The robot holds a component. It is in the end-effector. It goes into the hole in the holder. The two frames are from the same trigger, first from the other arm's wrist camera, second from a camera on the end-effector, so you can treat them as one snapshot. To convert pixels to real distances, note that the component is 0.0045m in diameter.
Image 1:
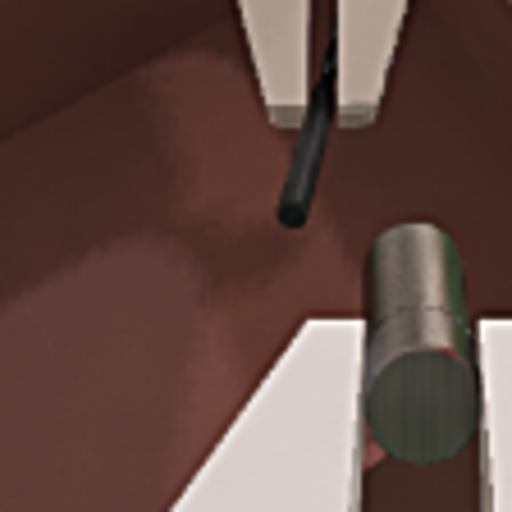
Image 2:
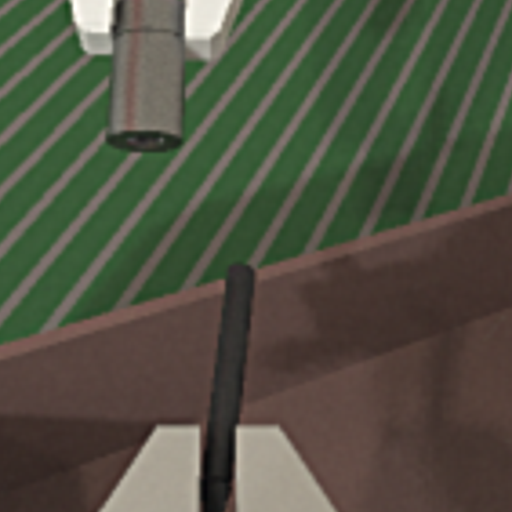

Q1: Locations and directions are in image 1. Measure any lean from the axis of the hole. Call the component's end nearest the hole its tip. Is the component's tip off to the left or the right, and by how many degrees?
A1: The left, 7.6°
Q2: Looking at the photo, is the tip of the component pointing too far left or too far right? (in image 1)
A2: It's pointing too far left.
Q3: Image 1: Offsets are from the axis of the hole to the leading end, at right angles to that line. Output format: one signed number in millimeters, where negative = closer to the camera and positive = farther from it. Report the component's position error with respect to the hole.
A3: 2.3
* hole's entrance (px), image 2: (144,141)
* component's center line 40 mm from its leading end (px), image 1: (334,64)
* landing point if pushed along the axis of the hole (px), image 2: (241,146)
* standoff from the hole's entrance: 18.7 mm
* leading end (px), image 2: (242,267)
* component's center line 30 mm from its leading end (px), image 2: (214,495)
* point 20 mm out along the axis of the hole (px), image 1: (406,192)
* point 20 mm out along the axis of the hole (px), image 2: (138,273)
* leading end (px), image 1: (291,216)
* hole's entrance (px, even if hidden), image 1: (412,275)
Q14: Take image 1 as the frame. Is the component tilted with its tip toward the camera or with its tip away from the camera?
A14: It's tilted 6.4° with its tip away from the camera.
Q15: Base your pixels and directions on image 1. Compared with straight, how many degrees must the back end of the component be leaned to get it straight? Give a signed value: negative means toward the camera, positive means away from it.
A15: +6.4°
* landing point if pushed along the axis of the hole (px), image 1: (284,297)
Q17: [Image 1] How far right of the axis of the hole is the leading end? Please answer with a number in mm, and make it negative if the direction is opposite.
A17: -16.0
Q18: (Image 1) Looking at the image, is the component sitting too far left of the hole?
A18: Yes
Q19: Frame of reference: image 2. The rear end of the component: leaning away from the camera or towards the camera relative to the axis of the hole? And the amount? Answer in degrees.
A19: towards, 6.2 degrees
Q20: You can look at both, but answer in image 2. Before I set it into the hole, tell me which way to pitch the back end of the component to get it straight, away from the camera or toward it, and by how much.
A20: Away from the camera by 6.2°
